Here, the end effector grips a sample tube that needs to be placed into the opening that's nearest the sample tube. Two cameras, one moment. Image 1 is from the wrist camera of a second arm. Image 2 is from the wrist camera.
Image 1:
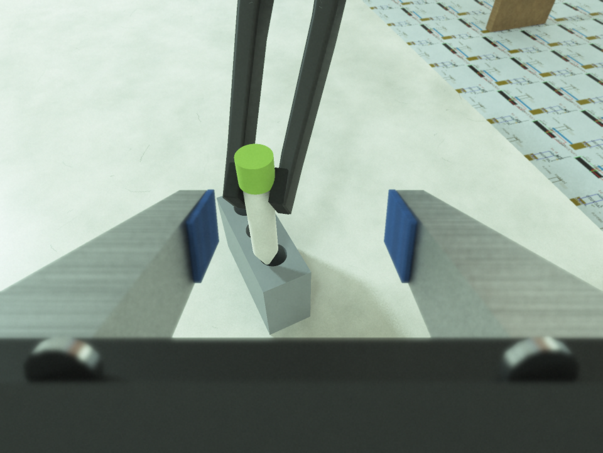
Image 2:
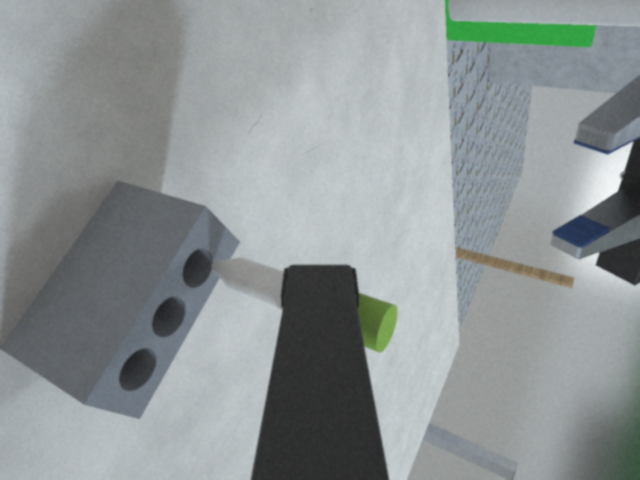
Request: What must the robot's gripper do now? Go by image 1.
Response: Move the sample tube 4 mm to the right and 6 mm further from the camera. Then push it straight in.
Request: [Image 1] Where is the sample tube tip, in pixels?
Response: (267, 262)
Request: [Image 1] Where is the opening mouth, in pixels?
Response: (273, 254)
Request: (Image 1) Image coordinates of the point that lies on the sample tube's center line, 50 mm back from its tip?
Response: (258, 196)
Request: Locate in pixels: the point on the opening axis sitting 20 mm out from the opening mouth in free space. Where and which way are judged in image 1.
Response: (270, 231)
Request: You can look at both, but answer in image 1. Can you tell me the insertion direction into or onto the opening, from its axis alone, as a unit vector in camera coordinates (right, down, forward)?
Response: [0.01, 0.65, 0.76]
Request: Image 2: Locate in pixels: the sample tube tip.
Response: (214, 265)
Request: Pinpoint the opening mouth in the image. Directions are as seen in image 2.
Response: (198, 268)
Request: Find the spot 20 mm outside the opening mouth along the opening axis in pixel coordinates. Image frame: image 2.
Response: (239, 283)
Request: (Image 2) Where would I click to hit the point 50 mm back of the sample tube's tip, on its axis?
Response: (326, 306)
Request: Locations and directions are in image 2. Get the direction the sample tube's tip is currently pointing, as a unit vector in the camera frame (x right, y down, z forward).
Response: [-0.85, -0.25, 0.47]
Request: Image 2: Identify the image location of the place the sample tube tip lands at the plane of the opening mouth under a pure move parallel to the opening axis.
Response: (211, 264)
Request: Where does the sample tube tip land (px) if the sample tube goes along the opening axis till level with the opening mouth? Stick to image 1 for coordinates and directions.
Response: (267, 264)
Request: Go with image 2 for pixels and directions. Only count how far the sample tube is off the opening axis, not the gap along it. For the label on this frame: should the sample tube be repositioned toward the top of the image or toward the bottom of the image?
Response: Bottom
